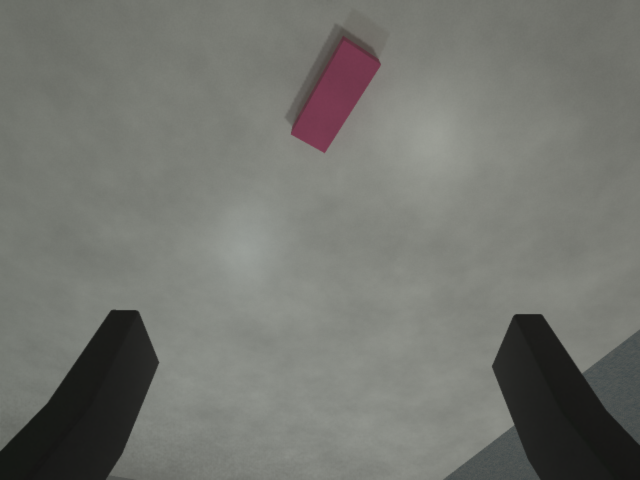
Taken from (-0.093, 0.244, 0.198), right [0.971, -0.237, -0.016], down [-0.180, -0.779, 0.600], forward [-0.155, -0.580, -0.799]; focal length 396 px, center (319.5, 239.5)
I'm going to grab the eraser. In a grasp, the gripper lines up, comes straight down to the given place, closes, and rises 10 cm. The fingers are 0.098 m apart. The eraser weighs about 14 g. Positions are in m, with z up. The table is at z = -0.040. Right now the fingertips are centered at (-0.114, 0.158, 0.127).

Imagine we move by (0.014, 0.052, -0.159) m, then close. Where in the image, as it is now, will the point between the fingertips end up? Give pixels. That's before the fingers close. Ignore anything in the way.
(330, 26)

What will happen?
A finger catches its edge, and pushes it aside.
